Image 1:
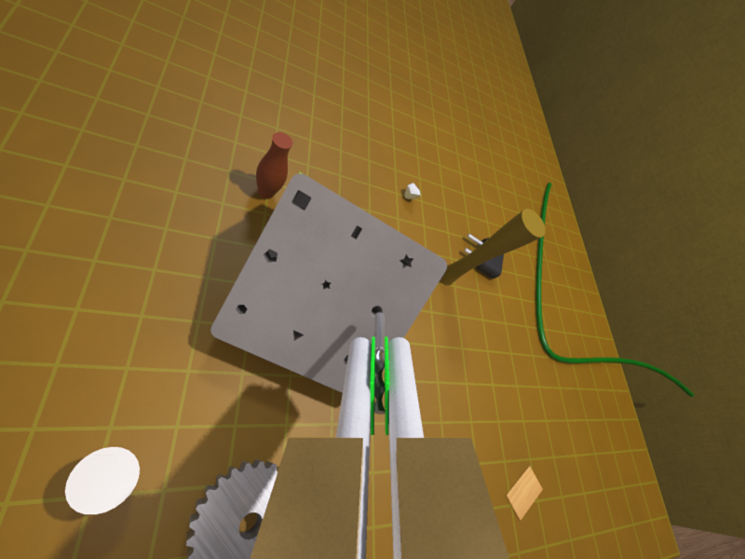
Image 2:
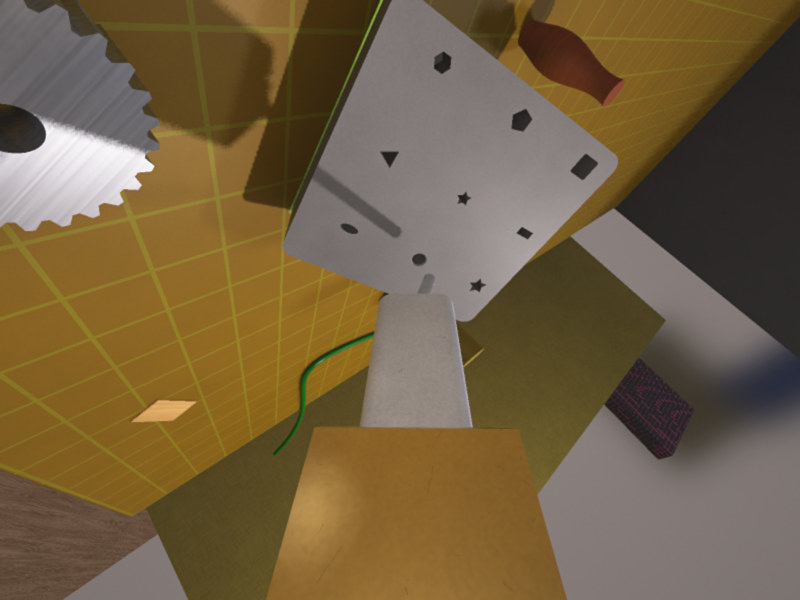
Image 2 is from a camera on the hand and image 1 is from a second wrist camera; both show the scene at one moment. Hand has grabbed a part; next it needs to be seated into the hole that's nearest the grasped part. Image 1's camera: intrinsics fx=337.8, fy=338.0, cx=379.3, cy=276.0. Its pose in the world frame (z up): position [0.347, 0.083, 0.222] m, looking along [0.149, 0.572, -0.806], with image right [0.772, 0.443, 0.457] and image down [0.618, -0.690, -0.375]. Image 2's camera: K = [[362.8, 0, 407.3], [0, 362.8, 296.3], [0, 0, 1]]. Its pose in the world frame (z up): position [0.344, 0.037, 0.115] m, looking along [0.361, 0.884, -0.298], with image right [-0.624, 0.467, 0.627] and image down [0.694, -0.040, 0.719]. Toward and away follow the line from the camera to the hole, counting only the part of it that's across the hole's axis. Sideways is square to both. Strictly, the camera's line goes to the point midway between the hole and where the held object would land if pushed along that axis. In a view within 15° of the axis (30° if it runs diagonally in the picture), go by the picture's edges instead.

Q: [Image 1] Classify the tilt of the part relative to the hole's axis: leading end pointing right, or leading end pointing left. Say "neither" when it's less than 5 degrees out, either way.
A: Right
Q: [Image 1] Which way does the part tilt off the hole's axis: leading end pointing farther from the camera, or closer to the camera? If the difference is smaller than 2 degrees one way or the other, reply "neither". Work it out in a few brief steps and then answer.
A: Leading end at (379, 315)
50 mm back along its center line: (379, 395)
If it were straight, that would be at (401, 360)
The difference has a component of 26.9 px farther from the camera
At about 2.24 px/mm, that's 26.9 / 2.24 = 12.0 mm
Its tail end leans asin(12.0 / 50) = 14° that way, so its leading end points closer to the camera
Final answer: Closer
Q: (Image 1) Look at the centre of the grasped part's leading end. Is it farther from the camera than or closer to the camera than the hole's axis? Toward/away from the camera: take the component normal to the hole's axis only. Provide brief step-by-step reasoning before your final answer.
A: Image 1: leading end at (379, 315), hole at (376, 311)
Image 2: leading end at (429, 278), hole at (418, 259)
Let g be the gap along the axis, d the offset away from image 1's camera, and s the offset to the right in image 1
s ≈ 0.5 mm
In image 1 it looks 2.6 mm out along the axis: 0.37 g + 0.93 d = 2.6
In image 2 it looks 8.3 mm out along the axis: 0.6 g + 0.18 d + 0.78 s = 8.3
Solving: g = 14.0 mm, d = -2.8 mm
Final answer: Closer
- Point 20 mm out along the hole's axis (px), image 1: (382, 324)
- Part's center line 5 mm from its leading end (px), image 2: (427, 284)
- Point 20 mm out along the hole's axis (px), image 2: (425, 289)
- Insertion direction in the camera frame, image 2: [-0.10, -0.66, 0.74]
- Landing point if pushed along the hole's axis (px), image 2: (425, 258)
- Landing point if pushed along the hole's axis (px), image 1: (375, 306)
